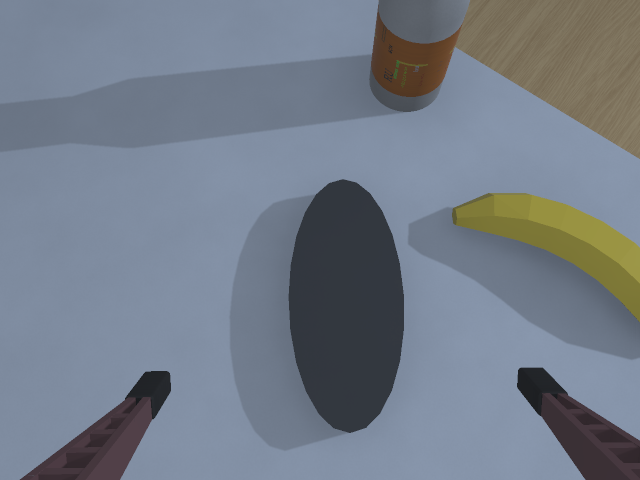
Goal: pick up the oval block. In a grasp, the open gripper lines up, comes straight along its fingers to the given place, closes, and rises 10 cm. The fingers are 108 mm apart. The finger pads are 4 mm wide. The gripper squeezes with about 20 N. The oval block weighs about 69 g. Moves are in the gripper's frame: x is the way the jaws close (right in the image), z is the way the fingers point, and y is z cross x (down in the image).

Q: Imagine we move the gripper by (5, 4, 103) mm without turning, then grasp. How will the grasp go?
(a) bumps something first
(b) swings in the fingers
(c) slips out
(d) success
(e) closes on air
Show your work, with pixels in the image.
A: Open fingertips: (237, 296) and (452, 294)
Their height above the table: 7 mm
Way in: clear.
The fingers overlap it by 9 mm from their tips.
Width at the pads: 56 mm
Once gripped, the pads press on it head-on.
Weight: about 69 g
Center of mass: (345, 299)
The pads can hold that.
Answer: d

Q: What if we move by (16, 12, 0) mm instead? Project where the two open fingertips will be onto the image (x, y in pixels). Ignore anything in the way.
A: (223, 417) and (565, 414)

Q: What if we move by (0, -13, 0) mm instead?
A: (168, 343) and (519, 339)

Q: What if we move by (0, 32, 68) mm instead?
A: (217, 380) and (458, 378)
